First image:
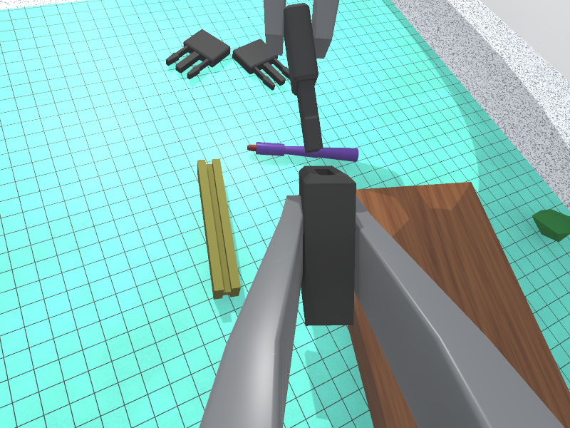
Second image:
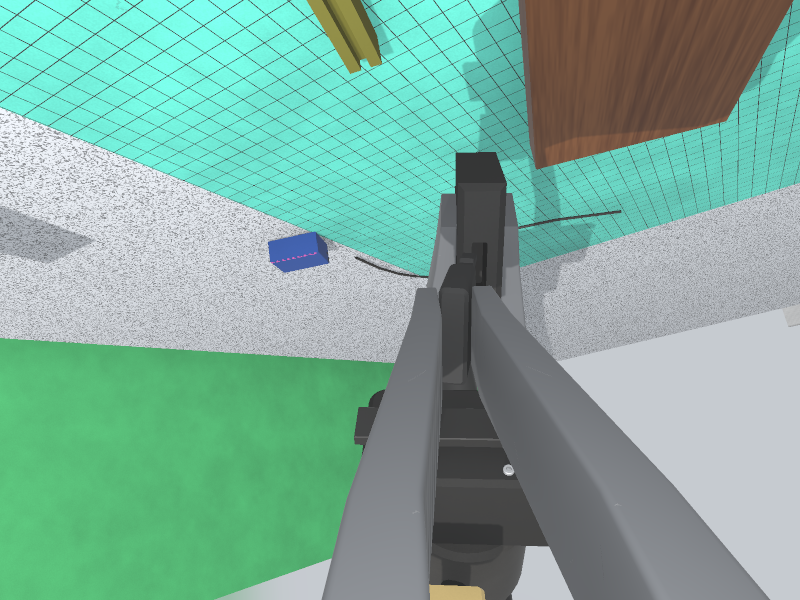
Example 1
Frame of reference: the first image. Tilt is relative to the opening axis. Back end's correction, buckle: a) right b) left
a
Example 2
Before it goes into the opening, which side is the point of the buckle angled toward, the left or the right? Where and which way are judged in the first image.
It's angled toward the right.
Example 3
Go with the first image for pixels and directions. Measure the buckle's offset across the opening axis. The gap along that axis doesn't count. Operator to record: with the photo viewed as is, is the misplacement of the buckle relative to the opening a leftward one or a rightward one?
Leftward
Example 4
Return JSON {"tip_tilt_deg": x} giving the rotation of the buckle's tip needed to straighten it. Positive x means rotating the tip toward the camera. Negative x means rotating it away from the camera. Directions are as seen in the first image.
{"tip_tilt_deg": -4.0}
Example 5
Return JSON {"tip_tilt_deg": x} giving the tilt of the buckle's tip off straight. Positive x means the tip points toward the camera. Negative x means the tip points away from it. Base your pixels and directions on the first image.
{"tip_tilt_deg": 4.0}
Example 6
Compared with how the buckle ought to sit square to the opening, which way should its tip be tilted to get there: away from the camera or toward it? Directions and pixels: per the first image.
Away from the camera
